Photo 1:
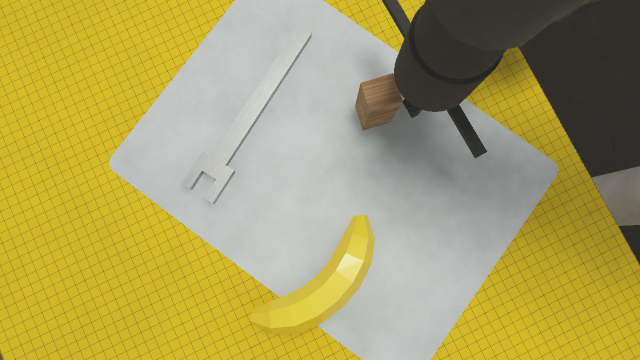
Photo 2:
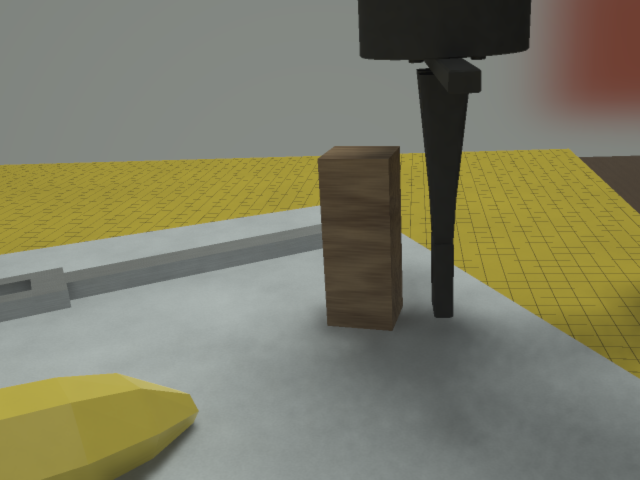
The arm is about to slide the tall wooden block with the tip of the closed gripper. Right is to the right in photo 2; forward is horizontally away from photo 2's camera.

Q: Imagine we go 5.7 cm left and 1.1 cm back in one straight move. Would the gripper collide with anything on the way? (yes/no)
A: yes
